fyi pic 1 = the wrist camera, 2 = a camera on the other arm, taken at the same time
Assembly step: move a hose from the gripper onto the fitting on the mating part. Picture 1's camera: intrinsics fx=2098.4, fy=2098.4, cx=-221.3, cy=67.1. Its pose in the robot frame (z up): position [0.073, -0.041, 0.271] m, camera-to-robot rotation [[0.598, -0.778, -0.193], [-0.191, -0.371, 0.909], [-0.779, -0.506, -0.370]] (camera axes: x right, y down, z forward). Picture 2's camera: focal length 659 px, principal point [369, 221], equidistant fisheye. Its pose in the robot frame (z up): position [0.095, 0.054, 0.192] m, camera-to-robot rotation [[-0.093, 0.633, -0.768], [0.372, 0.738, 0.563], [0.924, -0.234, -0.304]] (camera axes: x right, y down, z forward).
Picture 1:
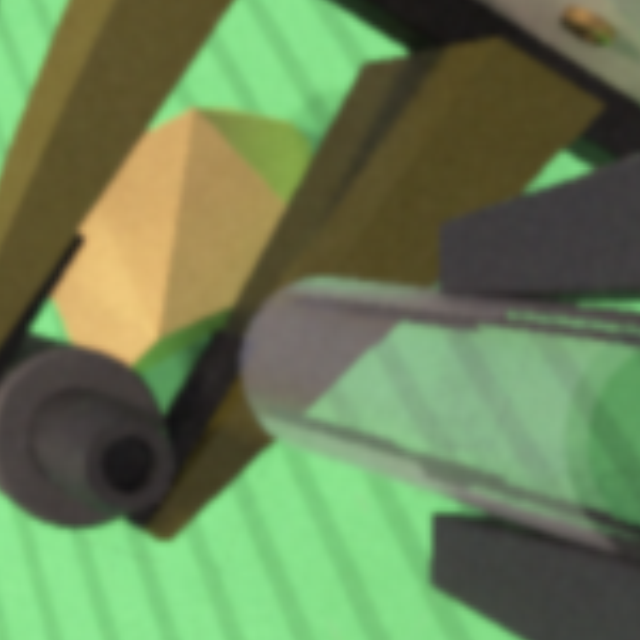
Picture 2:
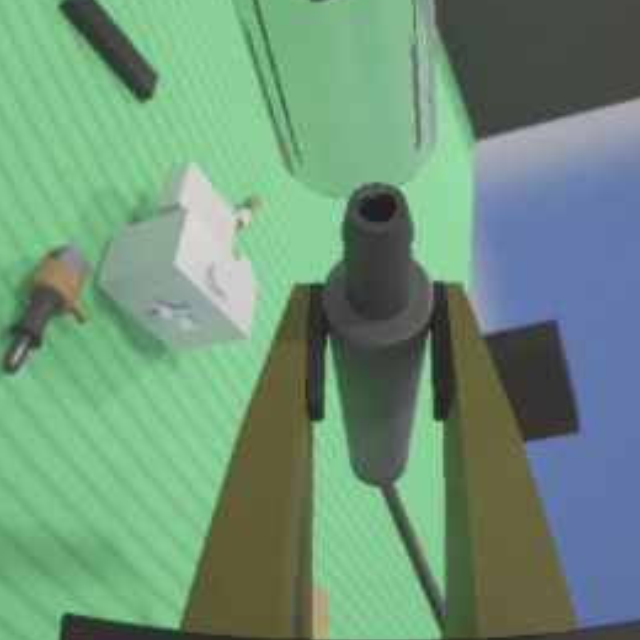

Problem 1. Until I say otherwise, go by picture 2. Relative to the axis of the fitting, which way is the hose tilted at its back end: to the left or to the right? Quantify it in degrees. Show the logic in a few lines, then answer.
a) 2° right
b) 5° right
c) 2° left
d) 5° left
Leading end at [357, 135]
10 mm back along its center line: [341, 39]
If it were straight, that would be at [353, 36]
The difference has a component of 11.8 px to the left
At about 15.14 px/mm, that's 11.8 / 15.14 = 0.8 mm
Its back end leans asin(0.8 / 10) = 5° that way, so its leading end points to the right
=> d
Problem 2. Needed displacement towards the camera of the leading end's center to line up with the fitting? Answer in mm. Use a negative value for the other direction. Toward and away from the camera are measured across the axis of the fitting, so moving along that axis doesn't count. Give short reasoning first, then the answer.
Picture 2: leading end at [357, 135], fitting at [377, 206]
Picture 1: leading end at [324, 365], fitting at [129, 464]
Let g be the gap along the axis, d the offset away from picture 2's camera, and s the offset to the right in picture 2
s ≈ -1.8 mm
In picture 2 it looks 5.5 mm out along the axis: 0.58 g + 0.82 d + 0.02 s = 5.5
In picture 1 it looks -12.3 mm across the axis (down is positive): 1.0 d - 0.08 s = -12.3
Solving: g = 27.1 mm, d = -12.4 mm
=> -12.4
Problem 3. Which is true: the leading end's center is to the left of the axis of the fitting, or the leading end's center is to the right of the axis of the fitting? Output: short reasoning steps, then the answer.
Leading end at [357, 135], fitting at [377, 206]
Gap along the axis ≈ 27.1 mm
Pushed straight on, it lands at [364, 298]
Its miss has a component of 15.1 px to the left
Scale that way ≈ 8.6 px/mm
Offset = 15.1 / 8.6 = 1.8 mm
=> Left
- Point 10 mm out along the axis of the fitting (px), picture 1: [157, 478]
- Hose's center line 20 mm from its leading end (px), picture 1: [451, 393]
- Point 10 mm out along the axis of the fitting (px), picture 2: [377, 153]
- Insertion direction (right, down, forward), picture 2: [0.01, 0.56, 0.83]
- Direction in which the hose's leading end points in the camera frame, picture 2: [0.09, 0.54, 0.84]
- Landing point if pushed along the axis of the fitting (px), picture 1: [223, 345]
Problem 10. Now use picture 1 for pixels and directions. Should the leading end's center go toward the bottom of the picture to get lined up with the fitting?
Yes
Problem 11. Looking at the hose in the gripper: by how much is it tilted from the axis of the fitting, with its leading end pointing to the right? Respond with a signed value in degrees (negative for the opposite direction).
-4
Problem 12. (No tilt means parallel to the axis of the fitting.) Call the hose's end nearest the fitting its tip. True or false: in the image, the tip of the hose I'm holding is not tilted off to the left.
False
